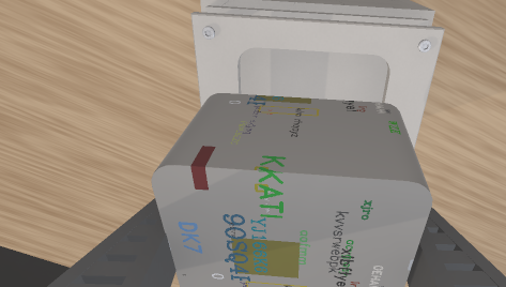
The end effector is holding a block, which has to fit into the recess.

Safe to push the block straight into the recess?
No. Tilt the block's rear end 2.5° to the right and 3.8° toward the viewer, pivoting on its leading end. Shift the block 0.27 cm to the right. Then slide it straight in.
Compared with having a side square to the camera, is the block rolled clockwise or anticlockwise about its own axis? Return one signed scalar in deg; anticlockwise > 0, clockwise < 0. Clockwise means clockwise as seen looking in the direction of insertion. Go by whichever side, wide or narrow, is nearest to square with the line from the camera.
4.0
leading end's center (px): [299, 178]
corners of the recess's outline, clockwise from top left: [236, 46], [393, 55], [369, 184], [242, 177]
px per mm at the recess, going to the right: 2.7
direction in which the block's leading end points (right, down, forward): [0.07, -0.56, 0.82]
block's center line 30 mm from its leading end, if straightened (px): [294, 260]
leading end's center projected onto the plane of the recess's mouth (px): [302, 124]
